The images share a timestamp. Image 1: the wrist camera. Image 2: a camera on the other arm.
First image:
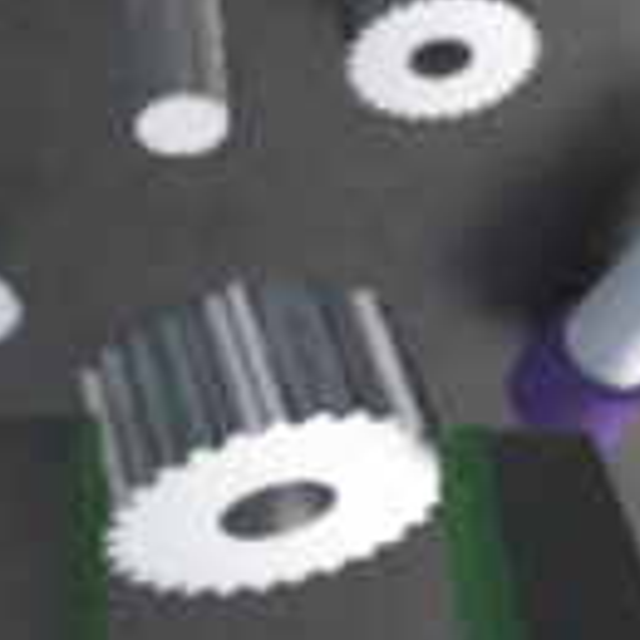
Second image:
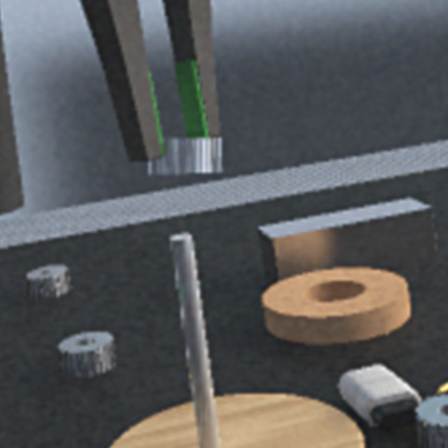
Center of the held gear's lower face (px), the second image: x=185, y=172
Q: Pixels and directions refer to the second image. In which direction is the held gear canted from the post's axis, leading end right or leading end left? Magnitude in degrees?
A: Left, 6.6°
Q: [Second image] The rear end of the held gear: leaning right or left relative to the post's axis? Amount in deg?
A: Right, 6.6°
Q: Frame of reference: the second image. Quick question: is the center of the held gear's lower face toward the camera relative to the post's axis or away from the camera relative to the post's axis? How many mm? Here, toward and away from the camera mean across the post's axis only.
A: 0 mm
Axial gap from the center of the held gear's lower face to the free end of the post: 18 mm
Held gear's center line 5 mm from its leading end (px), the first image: x=258, y=446
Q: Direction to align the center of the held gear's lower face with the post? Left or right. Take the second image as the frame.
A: Left
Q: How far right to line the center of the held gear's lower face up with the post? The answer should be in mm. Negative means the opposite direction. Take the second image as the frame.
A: -4
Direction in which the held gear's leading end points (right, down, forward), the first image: [-0.17, -0.76, 0.63]
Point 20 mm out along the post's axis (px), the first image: x=201, y=384
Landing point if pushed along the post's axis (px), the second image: x=193, y=234
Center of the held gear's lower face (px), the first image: x=235, y=375
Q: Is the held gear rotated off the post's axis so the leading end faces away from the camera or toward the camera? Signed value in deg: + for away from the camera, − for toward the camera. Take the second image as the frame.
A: -9.1
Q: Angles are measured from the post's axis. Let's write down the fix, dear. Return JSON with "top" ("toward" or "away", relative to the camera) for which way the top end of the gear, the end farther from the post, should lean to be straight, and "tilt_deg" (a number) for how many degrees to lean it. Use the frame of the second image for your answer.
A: {"top": "toward", "tilt_deg": 9.1}
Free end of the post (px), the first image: x=182, y=125
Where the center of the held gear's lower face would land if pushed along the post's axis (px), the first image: x=215, y=150
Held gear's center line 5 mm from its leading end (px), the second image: x=184, y=154
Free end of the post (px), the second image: x=181, y=236
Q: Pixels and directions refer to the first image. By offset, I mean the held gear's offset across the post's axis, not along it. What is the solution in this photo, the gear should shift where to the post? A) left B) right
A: A
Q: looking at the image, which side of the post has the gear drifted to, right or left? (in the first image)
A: right
